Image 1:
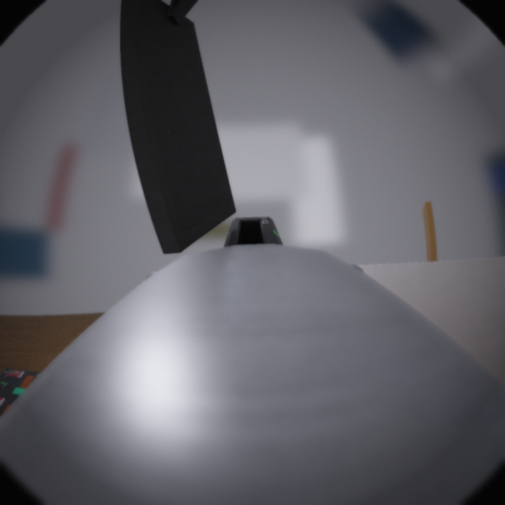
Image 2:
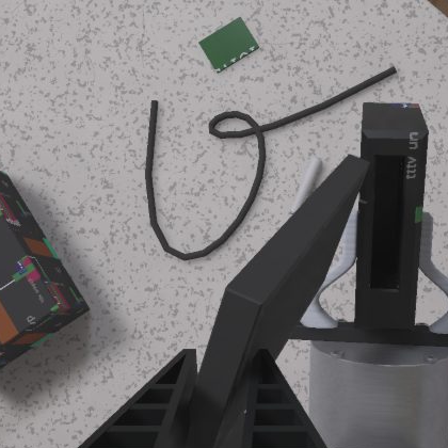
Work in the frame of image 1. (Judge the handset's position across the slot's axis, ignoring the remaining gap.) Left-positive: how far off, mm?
17.2 mm

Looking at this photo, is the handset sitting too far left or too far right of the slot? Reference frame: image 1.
It's sitting too far left.

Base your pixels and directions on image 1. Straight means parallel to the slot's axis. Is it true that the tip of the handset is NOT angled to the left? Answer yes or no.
yes

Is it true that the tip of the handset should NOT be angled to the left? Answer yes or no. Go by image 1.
no

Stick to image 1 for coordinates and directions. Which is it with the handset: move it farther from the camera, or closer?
Move it closer to the camera, 5.0 mm.

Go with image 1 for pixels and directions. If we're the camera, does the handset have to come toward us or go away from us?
toward us

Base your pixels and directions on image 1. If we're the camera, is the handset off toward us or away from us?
away from us

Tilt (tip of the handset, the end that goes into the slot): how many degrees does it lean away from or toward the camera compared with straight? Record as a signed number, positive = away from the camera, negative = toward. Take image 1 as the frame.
-2°

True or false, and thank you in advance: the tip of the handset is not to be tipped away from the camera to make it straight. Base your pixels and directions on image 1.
False
